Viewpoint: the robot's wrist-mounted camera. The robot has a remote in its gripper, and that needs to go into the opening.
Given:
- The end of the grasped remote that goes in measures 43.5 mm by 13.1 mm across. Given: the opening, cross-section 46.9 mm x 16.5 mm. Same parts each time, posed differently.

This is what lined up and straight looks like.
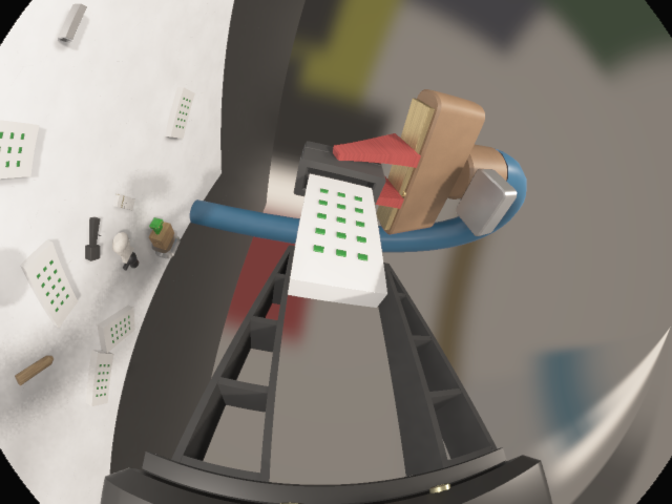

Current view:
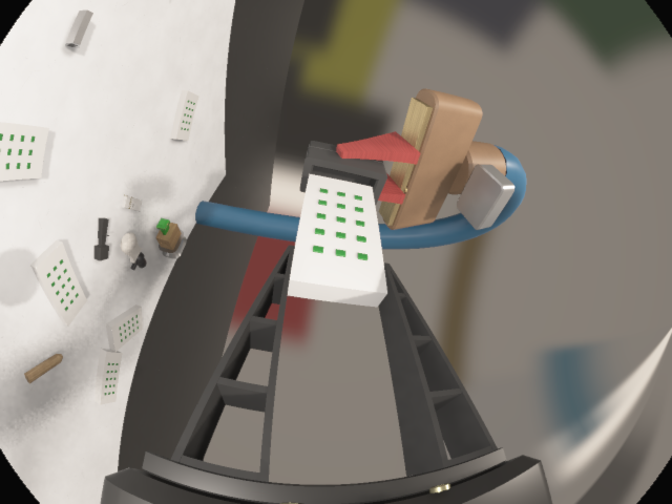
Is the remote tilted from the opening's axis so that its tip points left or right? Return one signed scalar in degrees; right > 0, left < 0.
0
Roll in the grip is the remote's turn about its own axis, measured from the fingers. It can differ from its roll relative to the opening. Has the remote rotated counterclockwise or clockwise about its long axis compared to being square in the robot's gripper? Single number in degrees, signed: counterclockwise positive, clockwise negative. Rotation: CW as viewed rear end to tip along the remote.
+2
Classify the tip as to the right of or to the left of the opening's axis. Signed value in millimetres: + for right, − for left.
-2.6
